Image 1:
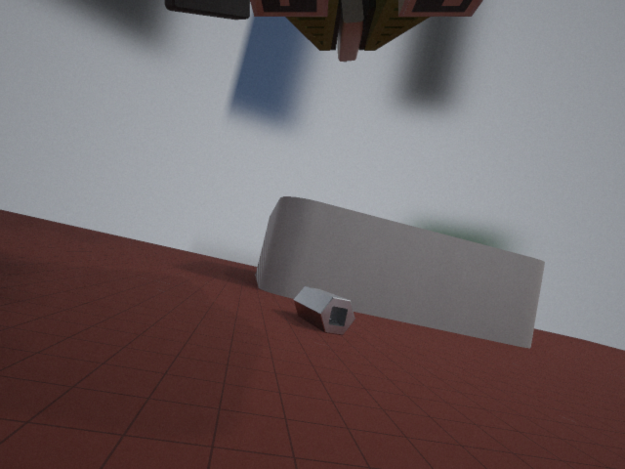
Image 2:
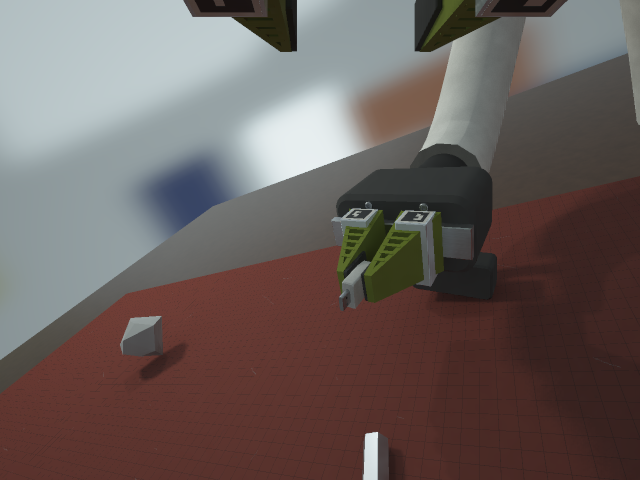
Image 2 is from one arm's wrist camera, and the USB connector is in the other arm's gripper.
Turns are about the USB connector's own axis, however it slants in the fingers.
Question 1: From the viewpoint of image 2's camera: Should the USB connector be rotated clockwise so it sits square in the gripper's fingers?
no
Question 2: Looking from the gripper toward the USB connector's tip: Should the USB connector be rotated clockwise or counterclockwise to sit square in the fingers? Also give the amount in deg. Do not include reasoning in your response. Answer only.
5° clockwise
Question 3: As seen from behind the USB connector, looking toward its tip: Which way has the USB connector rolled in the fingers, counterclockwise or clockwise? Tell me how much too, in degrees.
5° counterclockwise
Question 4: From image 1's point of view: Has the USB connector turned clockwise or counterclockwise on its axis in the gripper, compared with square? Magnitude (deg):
5° counterclockwise
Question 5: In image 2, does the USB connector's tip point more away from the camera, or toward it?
toward
